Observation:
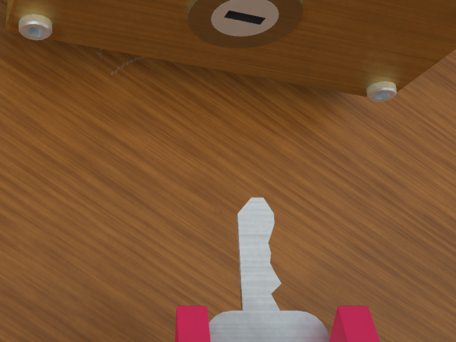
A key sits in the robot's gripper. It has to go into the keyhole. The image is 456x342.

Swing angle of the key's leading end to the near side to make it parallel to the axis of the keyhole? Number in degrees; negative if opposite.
-2
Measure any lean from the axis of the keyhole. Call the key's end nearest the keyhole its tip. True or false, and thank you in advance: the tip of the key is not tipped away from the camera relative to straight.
True
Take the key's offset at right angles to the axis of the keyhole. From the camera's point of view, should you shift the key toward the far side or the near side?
The near side
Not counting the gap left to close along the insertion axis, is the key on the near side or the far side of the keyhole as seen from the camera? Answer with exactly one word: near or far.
far
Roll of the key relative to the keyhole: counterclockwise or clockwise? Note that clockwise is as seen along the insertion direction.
counterclockwise
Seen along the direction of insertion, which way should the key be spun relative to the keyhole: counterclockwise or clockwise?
It should be spun clockwise.
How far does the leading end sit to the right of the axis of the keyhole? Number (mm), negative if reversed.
0
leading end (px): (256, 199)
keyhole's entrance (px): (244, 17)
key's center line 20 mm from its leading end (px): (263, 309)
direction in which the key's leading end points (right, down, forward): [0.00, -0.93, 0.36]
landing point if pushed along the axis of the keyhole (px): (245, 23)
